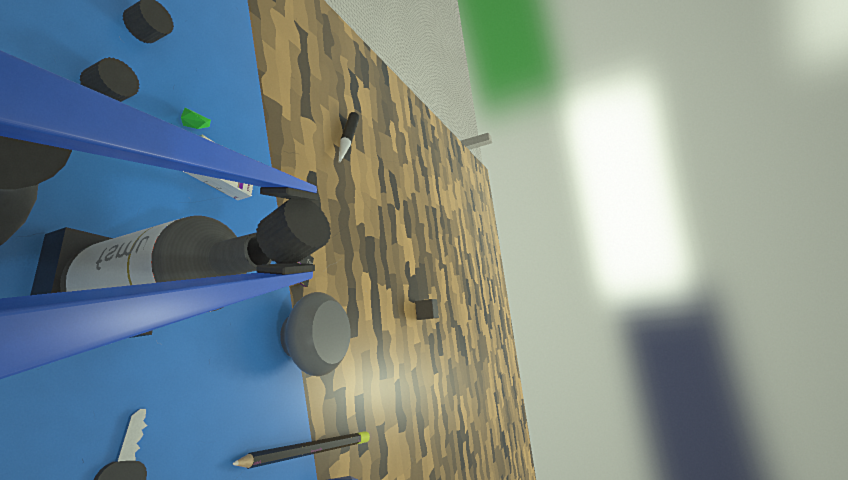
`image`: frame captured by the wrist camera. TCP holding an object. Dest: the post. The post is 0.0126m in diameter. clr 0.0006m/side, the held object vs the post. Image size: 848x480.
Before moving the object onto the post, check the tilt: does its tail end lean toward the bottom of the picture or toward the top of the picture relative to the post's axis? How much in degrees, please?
16° up
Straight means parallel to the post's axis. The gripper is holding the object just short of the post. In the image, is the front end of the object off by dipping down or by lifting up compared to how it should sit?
down
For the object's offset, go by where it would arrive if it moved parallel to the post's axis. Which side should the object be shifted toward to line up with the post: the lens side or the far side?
the far side
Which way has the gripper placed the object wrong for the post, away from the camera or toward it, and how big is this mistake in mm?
Toward the camera, 0.8 mm.
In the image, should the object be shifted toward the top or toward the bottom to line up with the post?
Toward the bottom
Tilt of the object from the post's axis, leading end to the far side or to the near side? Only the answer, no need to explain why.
Far side
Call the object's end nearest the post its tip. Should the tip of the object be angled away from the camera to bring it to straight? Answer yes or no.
no
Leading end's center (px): (280, 240)
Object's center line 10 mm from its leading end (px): (300, 227)
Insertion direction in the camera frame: [-0.91, 0.18, 0.38]
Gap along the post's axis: 10.4 mm
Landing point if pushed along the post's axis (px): (256, 246)
